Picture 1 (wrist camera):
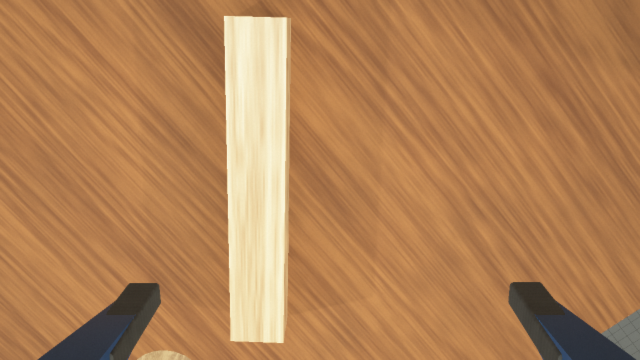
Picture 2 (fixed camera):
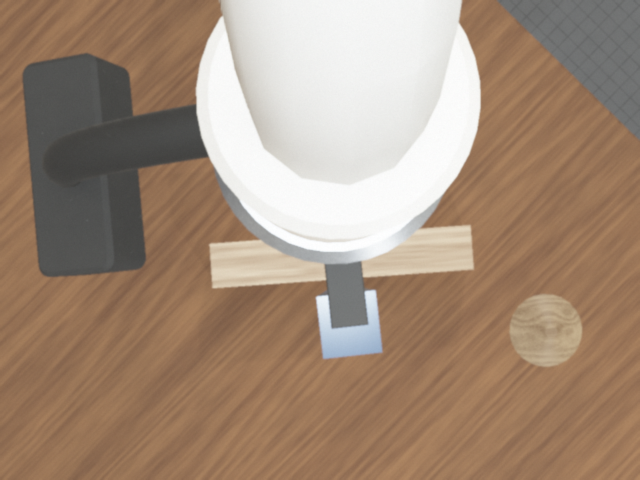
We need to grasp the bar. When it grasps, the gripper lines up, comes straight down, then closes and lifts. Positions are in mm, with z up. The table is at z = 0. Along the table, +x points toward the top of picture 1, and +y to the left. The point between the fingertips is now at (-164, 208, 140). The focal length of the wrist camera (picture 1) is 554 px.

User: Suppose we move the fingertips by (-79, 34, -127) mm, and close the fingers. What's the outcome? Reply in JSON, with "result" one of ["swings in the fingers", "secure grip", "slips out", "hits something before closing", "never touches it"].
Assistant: {"result": "secure grip"}

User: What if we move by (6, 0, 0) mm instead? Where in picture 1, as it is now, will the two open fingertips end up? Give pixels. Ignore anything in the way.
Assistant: (159, 275) and (510, 274)
